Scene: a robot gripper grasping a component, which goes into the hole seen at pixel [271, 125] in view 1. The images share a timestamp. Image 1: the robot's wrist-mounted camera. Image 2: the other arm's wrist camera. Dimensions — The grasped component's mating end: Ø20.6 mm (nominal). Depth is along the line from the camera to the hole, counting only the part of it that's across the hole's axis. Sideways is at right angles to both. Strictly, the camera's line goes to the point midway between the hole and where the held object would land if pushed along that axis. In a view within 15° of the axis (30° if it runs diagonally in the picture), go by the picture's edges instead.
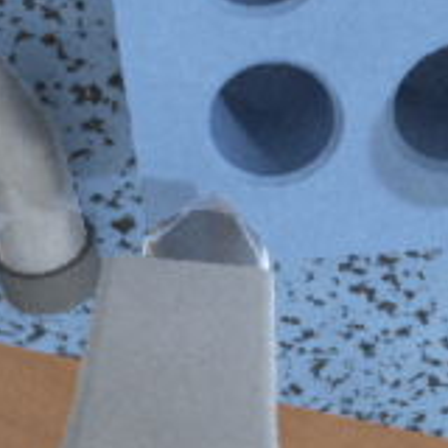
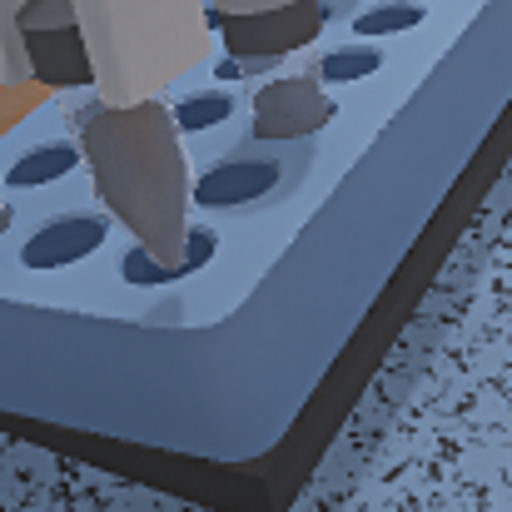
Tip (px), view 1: [214, 203]
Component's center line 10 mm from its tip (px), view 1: [208, 235]
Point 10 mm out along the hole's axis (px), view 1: [271, 154]
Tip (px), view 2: [173, 263]
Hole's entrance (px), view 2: [165, 252]
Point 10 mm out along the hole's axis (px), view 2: [153, 214]
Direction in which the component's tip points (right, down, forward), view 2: [0.15, 0.80, 0.58]
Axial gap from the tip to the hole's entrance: 6 mm
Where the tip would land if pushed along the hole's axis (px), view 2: [180, 286]
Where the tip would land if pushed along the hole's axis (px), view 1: [215, 186]

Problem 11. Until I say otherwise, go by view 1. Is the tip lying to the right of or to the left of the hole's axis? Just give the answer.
Left

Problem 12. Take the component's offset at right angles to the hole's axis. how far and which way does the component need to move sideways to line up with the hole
9 mm right

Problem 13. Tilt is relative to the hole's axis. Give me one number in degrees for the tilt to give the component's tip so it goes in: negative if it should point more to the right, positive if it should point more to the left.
+3°

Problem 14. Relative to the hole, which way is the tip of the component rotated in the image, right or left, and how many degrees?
Right, 3 degrees

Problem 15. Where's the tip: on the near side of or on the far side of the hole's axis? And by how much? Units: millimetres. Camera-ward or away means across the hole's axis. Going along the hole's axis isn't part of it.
12 mm to the far side

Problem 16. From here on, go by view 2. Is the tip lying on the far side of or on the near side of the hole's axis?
Near side

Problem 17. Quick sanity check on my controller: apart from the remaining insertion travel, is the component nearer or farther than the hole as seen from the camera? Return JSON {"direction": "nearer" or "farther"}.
{"direction": "nearer"}

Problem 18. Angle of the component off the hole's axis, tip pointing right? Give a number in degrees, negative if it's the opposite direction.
+2

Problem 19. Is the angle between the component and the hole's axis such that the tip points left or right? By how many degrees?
2° right
